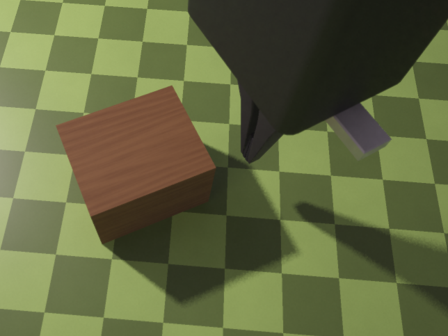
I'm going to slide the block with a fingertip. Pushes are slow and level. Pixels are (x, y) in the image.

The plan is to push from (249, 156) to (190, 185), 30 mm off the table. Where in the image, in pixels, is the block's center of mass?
(136, 165)

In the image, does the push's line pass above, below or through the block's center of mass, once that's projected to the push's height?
Below it

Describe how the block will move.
It slides, and turns clockwise by about 15° (seen from above).
